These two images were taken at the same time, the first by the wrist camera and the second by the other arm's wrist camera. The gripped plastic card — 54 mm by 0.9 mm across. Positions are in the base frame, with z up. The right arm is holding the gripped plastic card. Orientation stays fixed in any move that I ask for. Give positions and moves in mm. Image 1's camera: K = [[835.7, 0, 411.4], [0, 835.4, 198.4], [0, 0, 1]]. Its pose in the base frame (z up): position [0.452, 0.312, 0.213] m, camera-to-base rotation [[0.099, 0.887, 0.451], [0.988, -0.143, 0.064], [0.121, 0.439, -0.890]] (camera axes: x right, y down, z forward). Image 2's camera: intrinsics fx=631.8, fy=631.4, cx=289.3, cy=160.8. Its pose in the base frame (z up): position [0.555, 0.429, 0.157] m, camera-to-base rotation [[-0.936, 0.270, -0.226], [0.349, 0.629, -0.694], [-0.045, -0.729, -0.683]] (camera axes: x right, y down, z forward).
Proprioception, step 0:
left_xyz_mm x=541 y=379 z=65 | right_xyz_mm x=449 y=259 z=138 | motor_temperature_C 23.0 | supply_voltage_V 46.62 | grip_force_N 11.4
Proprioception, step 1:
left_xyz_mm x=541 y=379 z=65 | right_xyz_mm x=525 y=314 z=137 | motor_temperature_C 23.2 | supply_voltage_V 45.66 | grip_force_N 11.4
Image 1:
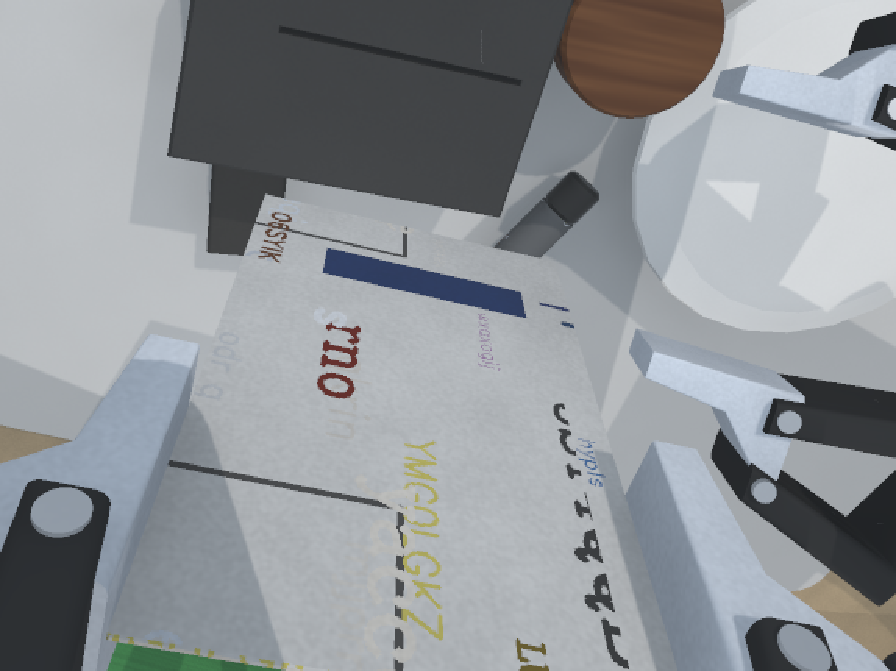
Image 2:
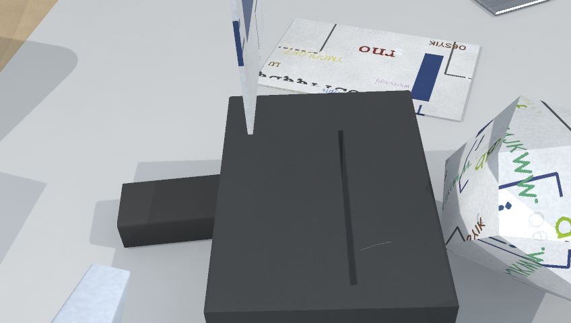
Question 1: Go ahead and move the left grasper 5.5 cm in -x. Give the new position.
x=486 y=379 z=65
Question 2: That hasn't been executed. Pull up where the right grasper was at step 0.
x=449 y=259 z=138
